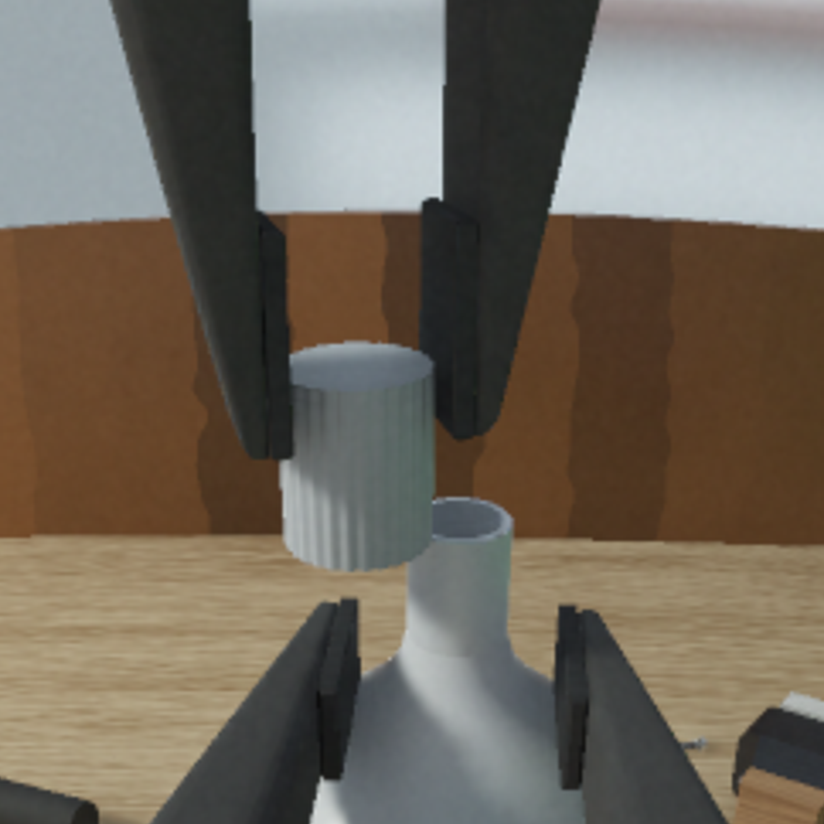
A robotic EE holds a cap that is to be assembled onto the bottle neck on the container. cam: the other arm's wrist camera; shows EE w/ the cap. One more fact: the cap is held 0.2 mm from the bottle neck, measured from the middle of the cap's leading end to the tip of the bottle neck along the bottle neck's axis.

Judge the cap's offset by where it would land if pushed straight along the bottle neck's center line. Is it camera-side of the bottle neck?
Yes.

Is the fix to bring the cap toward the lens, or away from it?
Away from the lens, 5 mm.

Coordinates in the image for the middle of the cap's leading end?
[358, 536]

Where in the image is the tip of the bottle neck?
[459, 518]

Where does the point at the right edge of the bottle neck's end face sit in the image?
[512, 519]

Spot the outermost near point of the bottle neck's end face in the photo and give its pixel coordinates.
[461, 543]

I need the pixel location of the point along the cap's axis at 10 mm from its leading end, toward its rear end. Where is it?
[356, 451]

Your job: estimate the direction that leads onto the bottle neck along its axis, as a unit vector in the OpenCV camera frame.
[-0.01, 0.84, 0.54]

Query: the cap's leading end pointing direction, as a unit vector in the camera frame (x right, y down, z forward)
[-0.01, 0.84, 0.54]

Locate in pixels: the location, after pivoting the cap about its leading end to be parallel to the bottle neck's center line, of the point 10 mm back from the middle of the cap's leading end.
[356, 451]

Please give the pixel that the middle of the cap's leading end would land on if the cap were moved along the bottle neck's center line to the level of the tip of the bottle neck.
[358, 537]

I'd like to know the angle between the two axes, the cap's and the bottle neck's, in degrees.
0
